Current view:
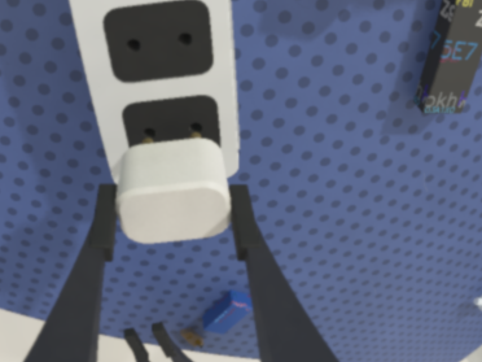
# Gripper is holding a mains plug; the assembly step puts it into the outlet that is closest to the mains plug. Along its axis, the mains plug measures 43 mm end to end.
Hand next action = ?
It's lined up and straight, so guide it straight in.
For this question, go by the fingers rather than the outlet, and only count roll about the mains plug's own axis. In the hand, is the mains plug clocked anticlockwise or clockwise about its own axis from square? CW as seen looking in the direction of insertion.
anticlockwise
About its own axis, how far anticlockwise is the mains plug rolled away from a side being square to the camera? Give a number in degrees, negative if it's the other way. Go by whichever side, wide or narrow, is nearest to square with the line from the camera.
6
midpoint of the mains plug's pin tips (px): (171, 139)
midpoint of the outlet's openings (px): (172, 130)
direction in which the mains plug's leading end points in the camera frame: [-0.08, -0.53, 0.84]
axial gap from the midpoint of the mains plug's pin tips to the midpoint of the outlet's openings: 0.56 cm
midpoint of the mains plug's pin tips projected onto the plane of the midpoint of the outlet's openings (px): (171, 131)
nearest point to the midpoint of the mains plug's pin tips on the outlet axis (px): (172, 138)
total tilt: 0°
